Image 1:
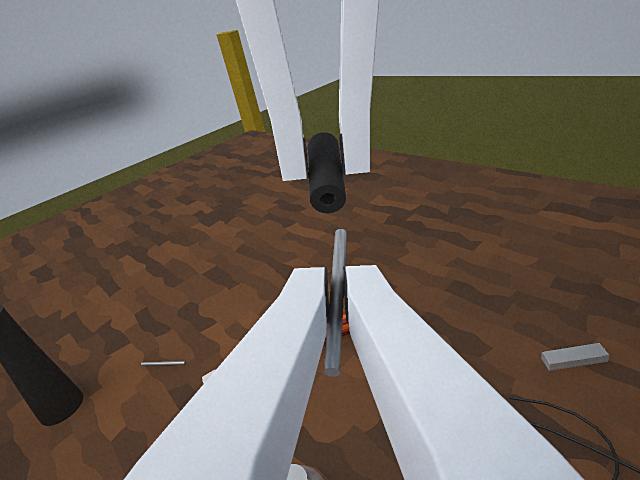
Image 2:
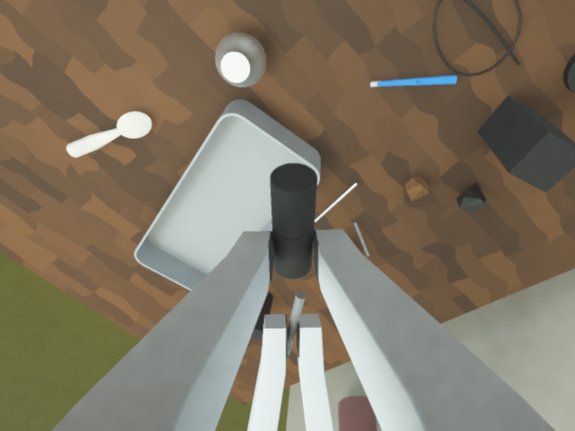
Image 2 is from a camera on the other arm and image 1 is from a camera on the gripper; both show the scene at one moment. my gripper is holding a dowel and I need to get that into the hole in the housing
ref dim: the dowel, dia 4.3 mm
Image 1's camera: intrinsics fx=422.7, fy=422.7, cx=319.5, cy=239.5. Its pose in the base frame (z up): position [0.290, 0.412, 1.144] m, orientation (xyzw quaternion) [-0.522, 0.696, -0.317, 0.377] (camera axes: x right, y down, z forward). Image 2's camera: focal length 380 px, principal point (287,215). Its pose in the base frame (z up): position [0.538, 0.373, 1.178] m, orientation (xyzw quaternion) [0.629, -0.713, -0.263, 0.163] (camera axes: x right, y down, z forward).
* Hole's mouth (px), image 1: (328,199)
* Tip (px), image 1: (340,233)
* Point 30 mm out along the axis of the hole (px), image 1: (332,250)
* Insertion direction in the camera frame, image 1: [-0.04, -0.66, 0.75]
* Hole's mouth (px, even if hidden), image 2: (292,264)
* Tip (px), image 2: (300,294)
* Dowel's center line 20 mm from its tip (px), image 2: (294,318)
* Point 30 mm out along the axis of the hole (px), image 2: (292,305)
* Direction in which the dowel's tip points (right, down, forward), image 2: [0.11, -0.70, -0.71]
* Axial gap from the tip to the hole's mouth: 21.3 mm
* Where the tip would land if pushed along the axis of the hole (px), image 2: (302,264)
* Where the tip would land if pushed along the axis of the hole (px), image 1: (336,198)

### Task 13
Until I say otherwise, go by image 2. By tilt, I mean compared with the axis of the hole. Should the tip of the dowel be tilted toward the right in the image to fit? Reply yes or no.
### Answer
no

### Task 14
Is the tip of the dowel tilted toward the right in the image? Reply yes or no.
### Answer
yes
